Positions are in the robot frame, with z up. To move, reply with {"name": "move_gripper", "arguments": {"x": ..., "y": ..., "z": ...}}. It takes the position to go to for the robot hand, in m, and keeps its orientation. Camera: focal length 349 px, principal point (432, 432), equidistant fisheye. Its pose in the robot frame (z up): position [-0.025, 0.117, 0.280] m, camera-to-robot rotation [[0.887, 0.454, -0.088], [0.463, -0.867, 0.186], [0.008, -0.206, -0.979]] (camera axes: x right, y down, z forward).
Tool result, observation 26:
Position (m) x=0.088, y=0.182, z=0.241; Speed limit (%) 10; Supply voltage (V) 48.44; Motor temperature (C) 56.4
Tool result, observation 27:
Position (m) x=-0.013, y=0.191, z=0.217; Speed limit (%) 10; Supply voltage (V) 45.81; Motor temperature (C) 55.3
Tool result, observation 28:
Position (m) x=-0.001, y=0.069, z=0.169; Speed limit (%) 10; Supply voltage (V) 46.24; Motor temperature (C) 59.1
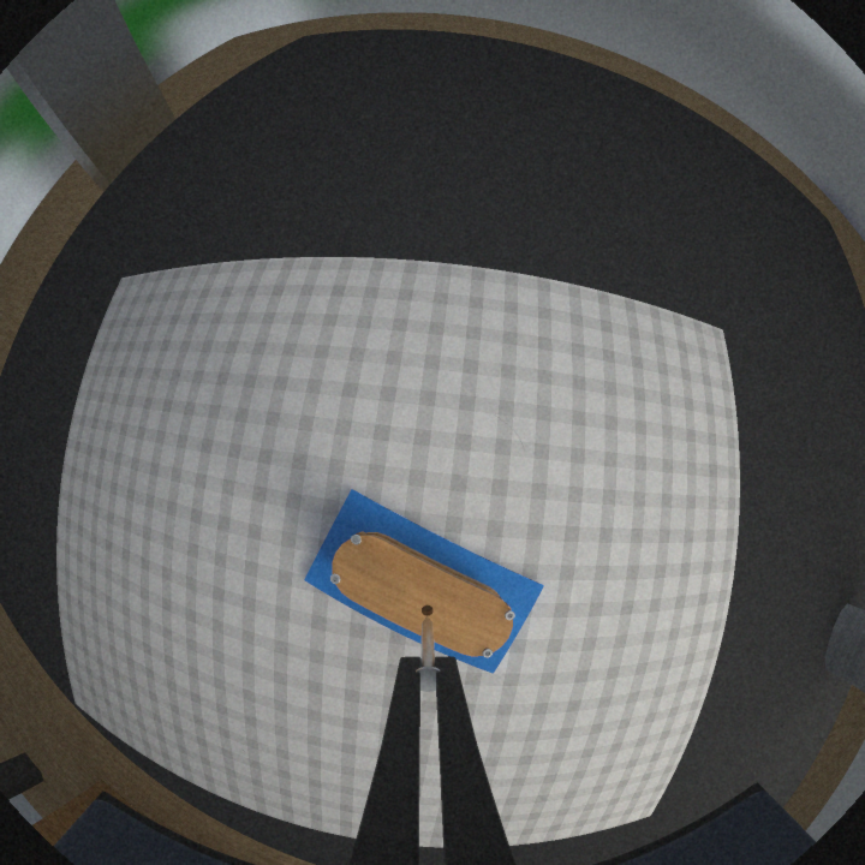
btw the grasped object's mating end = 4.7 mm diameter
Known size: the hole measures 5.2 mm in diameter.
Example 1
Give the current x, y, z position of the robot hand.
x=-0.001, y=0.069, z=0.169
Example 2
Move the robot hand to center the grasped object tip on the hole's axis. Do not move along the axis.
{"name": "move_gripper", "arguments": {"x": -0.001, "y": 0.069, "z": 0.169}}
